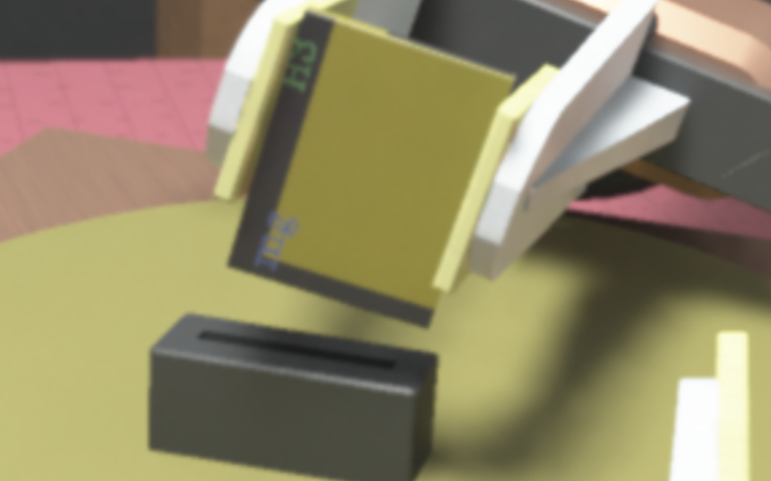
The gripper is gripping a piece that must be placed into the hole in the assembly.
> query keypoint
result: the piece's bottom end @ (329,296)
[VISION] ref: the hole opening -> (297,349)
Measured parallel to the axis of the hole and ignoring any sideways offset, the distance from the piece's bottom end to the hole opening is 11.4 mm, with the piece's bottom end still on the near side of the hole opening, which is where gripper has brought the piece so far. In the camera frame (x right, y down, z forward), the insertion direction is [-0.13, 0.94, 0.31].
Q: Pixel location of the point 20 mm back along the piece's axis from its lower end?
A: (379,139)

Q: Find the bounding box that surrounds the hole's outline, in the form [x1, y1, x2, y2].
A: [195, 329, 397, 370]

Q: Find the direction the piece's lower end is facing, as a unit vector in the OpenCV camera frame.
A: [-0.34, 0.91, 0.25]

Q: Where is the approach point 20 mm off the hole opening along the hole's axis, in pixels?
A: (304,197)

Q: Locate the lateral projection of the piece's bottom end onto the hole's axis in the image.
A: (301,264)

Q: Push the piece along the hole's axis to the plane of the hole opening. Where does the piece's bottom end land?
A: (324,384)

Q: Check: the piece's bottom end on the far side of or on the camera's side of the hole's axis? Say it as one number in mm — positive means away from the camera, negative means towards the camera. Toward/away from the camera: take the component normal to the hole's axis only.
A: -8.7

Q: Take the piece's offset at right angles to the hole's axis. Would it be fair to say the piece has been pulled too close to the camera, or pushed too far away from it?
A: pulled

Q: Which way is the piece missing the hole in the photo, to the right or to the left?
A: It's missing it to the right.

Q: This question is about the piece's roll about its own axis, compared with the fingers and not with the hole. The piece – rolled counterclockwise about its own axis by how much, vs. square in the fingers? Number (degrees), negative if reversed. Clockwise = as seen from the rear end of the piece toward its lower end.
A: 9

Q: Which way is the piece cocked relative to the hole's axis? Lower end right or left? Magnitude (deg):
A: 13° left

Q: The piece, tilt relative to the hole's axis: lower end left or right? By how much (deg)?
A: 13° left

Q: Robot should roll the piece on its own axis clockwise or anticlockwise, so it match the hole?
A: clockwise
